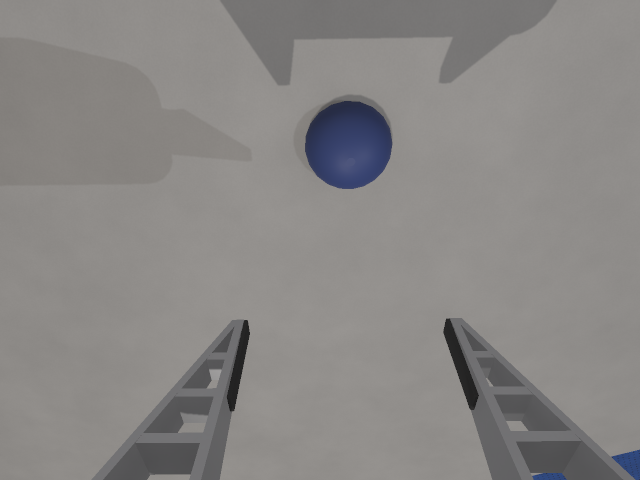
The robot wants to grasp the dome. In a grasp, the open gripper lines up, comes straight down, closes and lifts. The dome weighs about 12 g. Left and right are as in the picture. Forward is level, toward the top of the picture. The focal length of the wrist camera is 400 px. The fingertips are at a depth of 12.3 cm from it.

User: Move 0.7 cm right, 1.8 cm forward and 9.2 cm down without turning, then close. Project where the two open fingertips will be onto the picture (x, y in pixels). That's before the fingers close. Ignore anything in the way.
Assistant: (289, 159) and (416, 158)

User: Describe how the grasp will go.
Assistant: It's held firmly, and lifts cleanly.

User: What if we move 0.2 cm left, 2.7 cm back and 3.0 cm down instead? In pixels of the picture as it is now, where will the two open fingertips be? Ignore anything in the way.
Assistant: (262, 321) and (409, 320)

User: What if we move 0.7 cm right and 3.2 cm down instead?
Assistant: (281, 264) and (441, 263)
